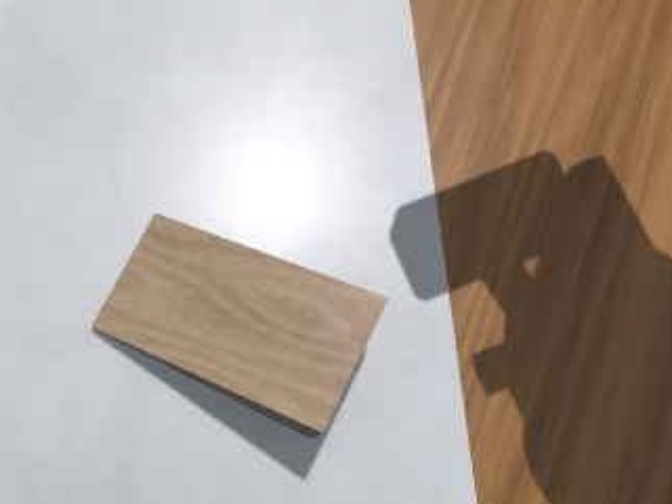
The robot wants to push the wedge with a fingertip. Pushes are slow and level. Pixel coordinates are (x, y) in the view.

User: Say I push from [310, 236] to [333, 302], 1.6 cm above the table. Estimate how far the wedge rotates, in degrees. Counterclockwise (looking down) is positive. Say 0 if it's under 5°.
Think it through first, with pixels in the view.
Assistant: In the view, it goes mostly down.
The center of mass is at [261, 332]. Projected to the push's height, it's at [263, 328].
The push's line passes right of the center of mass.
Pushing down, right of the center of mass, turns it clockwise.
Answer: -20
